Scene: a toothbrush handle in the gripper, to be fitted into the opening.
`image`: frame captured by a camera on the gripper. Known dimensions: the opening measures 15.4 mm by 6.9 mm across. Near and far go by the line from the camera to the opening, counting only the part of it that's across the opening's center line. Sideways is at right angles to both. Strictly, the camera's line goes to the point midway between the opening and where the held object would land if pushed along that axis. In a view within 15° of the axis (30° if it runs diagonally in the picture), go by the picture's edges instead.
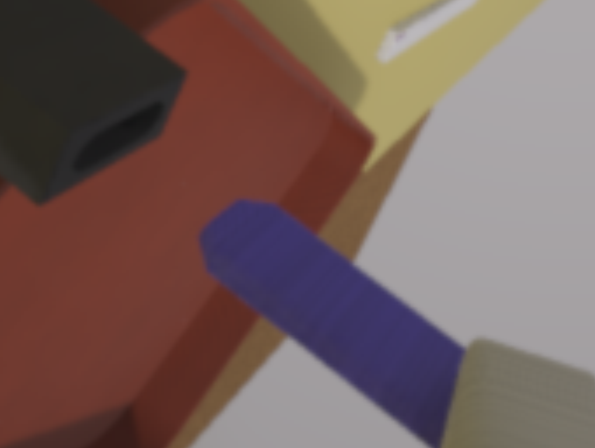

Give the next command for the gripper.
It's lined up and straight, so guide it straight in.
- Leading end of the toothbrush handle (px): (219, 218)
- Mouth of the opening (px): (121, 135)
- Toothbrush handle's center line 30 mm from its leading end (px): (398, 357)
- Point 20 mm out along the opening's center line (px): (228, 219)
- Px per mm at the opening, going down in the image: 8.4
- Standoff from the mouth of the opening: 19.2 mm
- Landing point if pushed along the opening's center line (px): (116, 137)
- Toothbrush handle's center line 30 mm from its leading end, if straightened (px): (397, 358)
